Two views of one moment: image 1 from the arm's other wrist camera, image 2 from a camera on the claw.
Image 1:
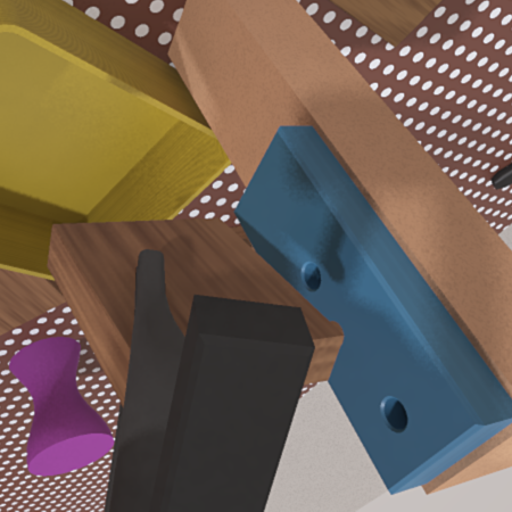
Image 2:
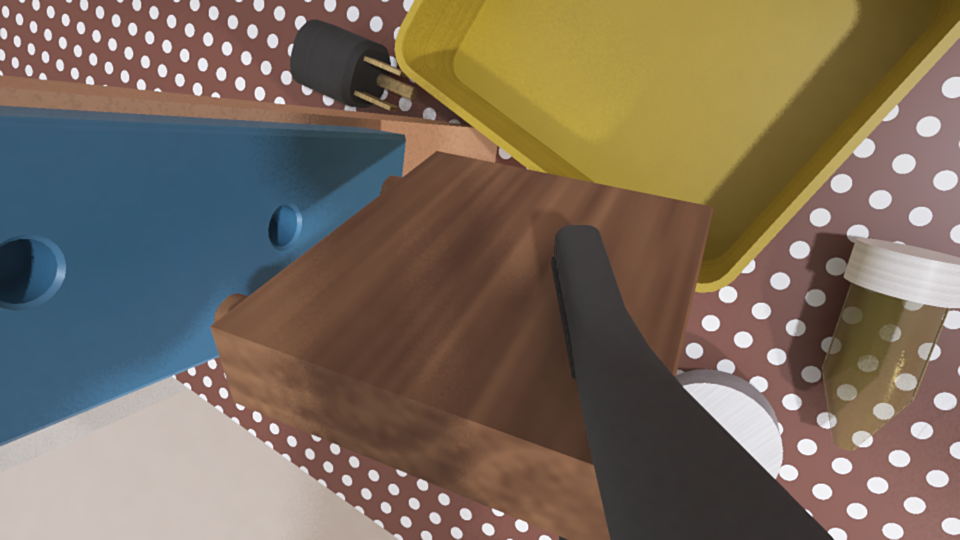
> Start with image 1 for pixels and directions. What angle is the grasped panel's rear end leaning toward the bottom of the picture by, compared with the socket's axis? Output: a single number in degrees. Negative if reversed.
-1
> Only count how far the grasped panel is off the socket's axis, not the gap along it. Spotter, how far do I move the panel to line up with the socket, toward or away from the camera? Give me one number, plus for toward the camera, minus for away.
+8 mm
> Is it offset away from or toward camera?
Away
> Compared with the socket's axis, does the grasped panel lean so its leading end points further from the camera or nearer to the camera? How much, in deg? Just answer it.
Further, 1°
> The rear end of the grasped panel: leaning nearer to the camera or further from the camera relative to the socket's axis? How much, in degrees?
Nearer, 1°
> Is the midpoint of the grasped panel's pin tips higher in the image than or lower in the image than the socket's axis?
Higher
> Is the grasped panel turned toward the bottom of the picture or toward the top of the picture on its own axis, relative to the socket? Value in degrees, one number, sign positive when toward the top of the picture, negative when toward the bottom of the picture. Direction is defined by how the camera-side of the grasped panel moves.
20
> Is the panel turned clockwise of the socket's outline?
No.
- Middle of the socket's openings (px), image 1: (349,340)
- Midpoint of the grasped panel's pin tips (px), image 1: (287,287)
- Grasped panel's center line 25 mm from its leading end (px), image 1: (206,295)
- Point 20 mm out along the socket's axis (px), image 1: (285,352)
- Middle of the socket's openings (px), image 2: (185,244)
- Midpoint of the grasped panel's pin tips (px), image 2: (321,242)
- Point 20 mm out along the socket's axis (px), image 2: (300,276)
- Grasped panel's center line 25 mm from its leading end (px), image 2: (459,281)
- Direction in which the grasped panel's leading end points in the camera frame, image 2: [-0.91, -0.25, 0.32]
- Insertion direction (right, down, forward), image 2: [-0.91, -0.22, 0.34]
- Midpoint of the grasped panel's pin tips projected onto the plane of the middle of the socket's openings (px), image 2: (274,231)
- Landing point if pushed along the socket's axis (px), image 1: (316,283)
